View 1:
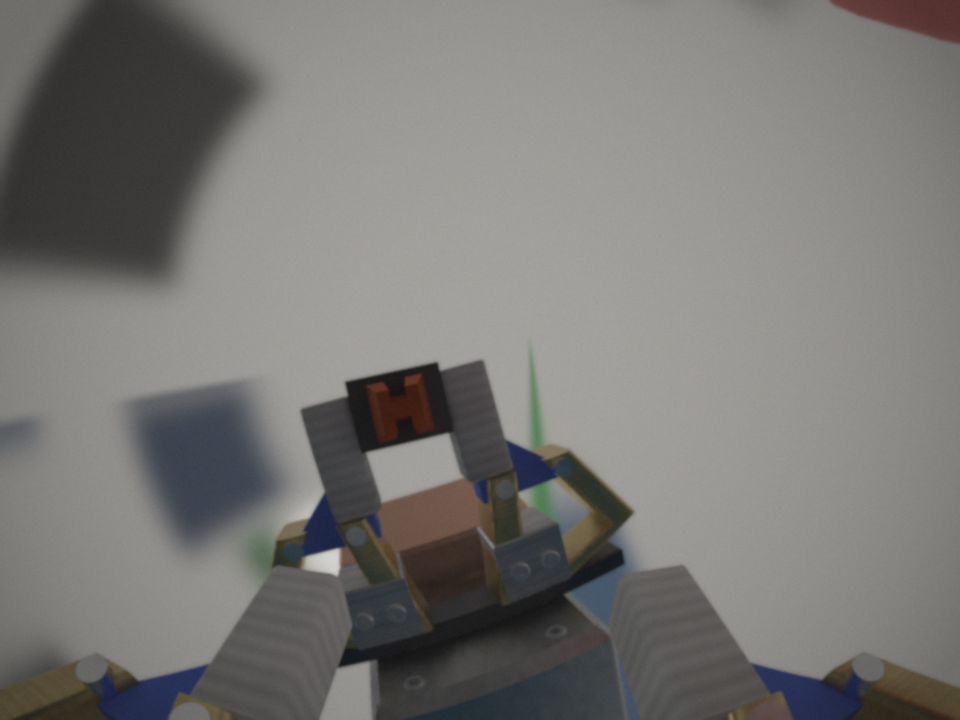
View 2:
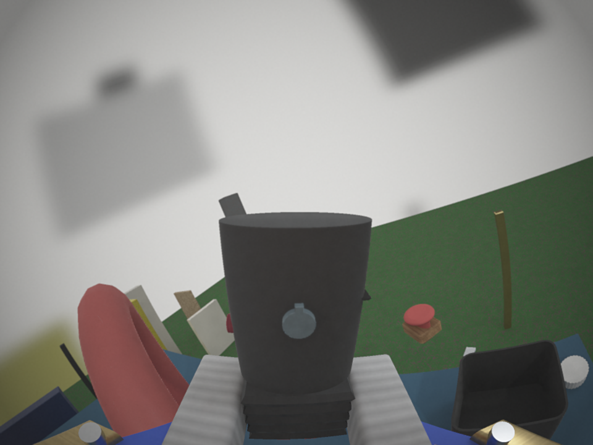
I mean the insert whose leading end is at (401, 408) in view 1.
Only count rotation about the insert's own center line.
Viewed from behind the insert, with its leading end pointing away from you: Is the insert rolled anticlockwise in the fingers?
yes
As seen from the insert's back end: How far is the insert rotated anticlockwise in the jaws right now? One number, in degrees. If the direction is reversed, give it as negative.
3
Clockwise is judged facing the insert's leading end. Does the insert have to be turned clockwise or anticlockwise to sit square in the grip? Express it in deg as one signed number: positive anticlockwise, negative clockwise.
3
